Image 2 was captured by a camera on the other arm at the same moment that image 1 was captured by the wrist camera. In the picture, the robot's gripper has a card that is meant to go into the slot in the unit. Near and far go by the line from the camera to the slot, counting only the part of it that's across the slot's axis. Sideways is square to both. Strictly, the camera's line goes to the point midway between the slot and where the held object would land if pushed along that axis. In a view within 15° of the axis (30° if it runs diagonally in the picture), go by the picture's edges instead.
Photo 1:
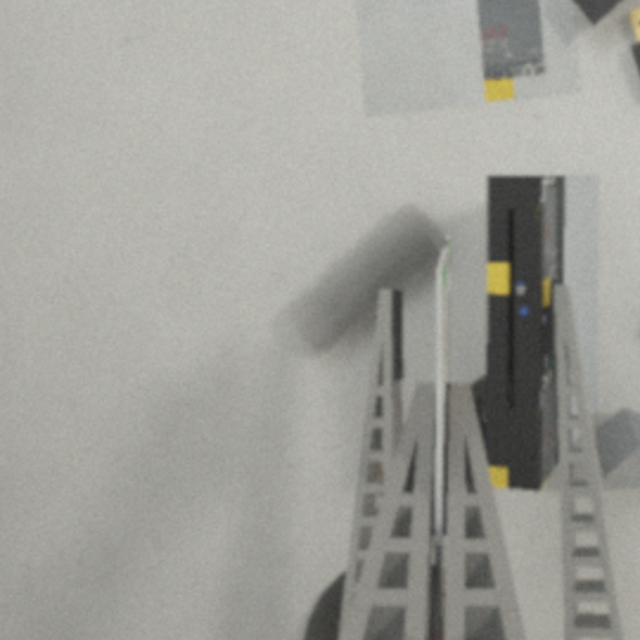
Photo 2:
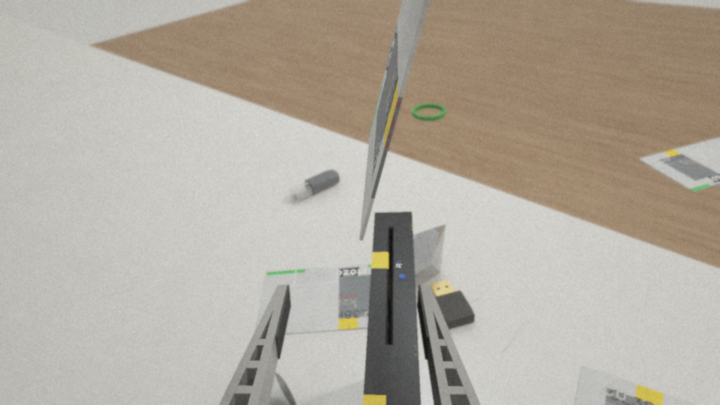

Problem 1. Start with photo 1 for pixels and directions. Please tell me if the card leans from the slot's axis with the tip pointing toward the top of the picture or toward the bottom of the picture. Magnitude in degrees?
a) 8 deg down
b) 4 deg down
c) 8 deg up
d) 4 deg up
c
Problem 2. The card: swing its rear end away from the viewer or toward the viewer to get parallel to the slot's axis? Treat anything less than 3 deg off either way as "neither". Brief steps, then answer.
Tip at x=448, y=350
50 mm back along its center line: x=443, y=400
If it were straight, that would be at x=368, y=397
The difference has a component of 59.9 px toward the viewer
At about 5.07 px/mm, that's 59.9 / 5.07 = 11.8 mm
Its rear end leans asin(11.8 / 50) = 14° that way, so its tip points away from the viewer
So: away
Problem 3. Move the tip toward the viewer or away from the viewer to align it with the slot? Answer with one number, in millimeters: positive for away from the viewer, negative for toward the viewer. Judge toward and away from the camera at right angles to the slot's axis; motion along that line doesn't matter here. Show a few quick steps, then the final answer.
Photo 1: tip at x=448, y=350, slot at x=510, y=310
Photo 2: tip at x=366, y=178, slot at x=390, y=277
Let g be the gap along the axis, d the offset away from photo 1's camera, and s the offset downward in photo 1
s ≈ 1.1 mm
In photo 1 it looks 17.2 mm out along the axis: 0.27 g + 0.96 d - 0.01 s = 17.2
In photo 2 it looks 27.5 mm out along the axis: 0.72 g - 0.33 d - 0.61 s = 27.5
Solving: g = 41.9 mm, d = 6.1 mm
So: -6.1
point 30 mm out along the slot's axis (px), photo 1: x=481, y=326
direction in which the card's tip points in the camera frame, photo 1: [0.00, -0.04, 1.00]
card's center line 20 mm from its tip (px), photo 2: x=383, y=114
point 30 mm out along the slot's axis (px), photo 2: x=386, y=204
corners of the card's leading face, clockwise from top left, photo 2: x=369, y=135, x=372, y=136, x=363, y=237, x=359, y=236
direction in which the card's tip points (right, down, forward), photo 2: [-0.21, 0.79, 0.58]
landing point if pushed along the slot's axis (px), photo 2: x=375, y=286
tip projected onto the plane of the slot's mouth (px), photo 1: x=493, y=324
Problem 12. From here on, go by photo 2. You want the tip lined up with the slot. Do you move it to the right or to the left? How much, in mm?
right, 5.0 mm
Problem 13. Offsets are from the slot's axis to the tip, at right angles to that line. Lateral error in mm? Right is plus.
-5.0 mm
